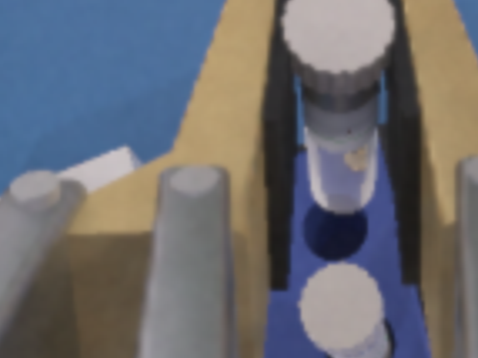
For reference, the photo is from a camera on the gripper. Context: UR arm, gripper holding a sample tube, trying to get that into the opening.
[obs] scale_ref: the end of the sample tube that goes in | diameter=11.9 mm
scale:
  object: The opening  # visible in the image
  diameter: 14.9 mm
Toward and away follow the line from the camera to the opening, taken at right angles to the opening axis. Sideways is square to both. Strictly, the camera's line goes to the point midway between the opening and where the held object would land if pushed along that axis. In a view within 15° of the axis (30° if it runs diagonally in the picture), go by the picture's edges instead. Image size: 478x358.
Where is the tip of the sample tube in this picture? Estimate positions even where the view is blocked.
[342, 182]

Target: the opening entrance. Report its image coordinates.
[335, 226]

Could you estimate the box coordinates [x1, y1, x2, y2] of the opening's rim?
[302, 194, 368, 261]

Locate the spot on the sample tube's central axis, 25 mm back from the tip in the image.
[341, 130]

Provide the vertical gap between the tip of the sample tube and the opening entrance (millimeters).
44.4

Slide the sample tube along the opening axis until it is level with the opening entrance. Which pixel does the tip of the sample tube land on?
[366, 249]

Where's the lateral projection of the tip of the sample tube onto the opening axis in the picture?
[306, 156]

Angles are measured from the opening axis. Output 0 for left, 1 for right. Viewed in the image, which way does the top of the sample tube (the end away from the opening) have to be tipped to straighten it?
0

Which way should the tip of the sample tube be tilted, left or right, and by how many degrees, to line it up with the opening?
Right, 6 degrees

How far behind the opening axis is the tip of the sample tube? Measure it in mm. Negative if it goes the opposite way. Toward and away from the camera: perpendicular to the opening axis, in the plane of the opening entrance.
-7.3

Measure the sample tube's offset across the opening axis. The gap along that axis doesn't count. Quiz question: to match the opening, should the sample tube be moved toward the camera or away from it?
Away from it
